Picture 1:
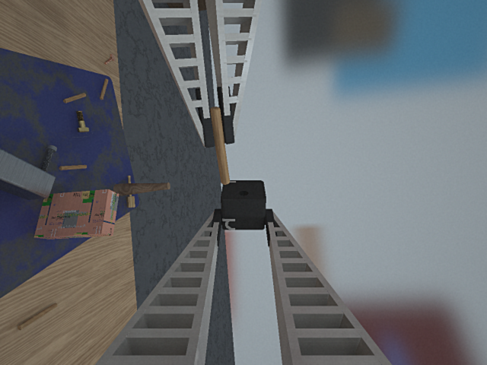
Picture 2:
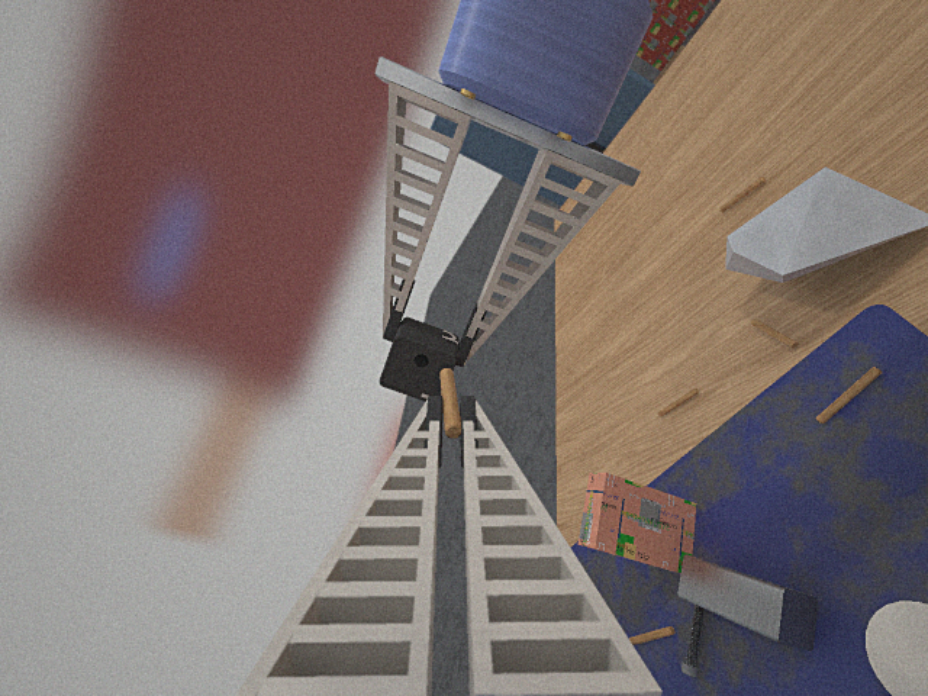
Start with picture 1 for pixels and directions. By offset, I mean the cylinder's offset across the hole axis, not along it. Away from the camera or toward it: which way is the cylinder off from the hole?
toward

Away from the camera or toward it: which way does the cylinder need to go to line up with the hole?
away

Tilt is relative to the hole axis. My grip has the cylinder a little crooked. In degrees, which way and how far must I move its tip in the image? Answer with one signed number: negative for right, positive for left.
5°

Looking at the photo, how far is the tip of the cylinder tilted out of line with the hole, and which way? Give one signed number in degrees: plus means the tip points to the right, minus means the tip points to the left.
5°

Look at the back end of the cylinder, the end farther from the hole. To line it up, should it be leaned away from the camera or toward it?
Away

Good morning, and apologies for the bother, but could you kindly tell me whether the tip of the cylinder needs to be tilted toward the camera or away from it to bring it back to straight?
Toward

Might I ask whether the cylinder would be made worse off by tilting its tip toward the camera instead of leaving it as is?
No

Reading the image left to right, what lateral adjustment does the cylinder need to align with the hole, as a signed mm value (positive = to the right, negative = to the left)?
+10 mm

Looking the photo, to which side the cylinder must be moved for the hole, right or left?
Right

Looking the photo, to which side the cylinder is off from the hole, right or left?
Left
